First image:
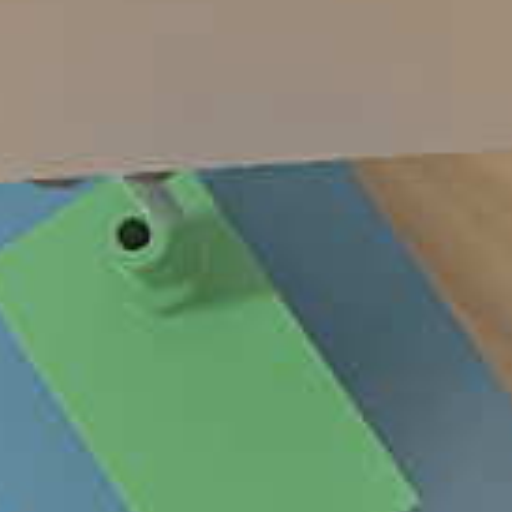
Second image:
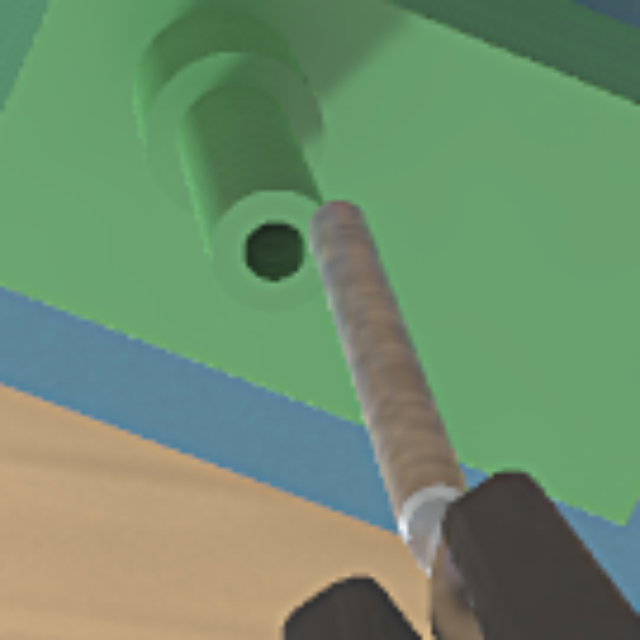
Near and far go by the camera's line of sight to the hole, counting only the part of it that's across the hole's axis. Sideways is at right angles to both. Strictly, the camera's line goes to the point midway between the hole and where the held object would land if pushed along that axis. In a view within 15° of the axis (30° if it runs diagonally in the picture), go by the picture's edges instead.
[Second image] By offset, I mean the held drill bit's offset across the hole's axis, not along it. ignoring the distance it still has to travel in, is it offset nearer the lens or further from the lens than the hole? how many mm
nearer the lens, 1.9 mm
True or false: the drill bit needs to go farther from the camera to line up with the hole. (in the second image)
True
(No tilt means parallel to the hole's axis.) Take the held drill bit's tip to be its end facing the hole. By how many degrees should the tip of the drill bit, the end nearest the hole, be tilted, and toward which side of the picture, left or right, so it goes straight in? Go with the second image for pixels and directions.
2° to the left
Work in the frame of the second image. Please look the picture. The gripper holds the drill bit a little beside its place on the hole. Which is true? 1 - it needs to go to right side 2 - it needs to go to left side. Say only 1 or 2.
2
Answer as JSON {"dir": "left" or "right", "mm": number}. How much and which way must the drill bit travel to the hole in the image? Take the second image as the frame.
{"dir": "left", "mm": 3.5}
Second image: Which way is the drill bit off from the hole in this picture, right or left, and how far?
Right, 3.5 mm
